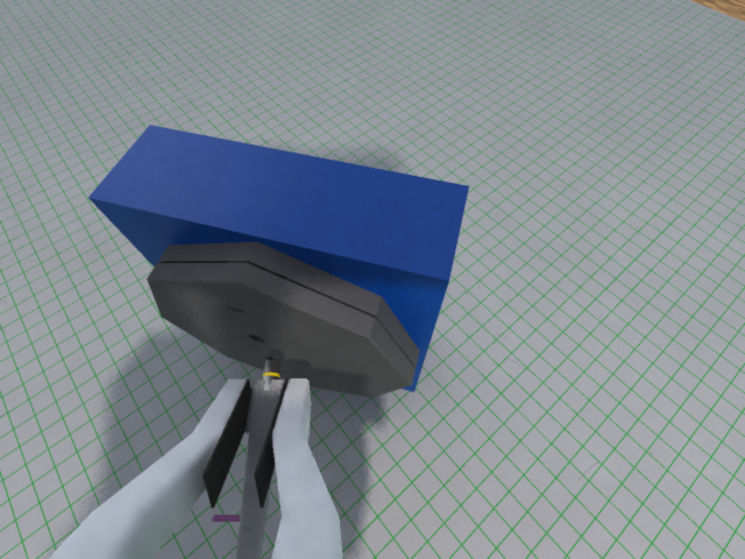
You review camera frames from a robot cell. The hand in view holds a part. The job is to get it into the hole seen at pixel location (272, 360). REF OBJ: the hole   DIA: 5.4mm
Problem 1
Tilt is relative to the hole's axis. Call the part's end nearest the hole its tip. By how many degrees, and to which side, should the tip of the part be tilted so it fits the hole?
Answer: 15° to the right

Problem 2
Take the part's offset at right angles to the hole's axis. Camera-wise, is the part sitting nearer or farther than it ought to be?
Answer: nearer

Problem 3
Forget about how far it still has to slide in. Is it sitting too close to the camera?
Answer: Yes
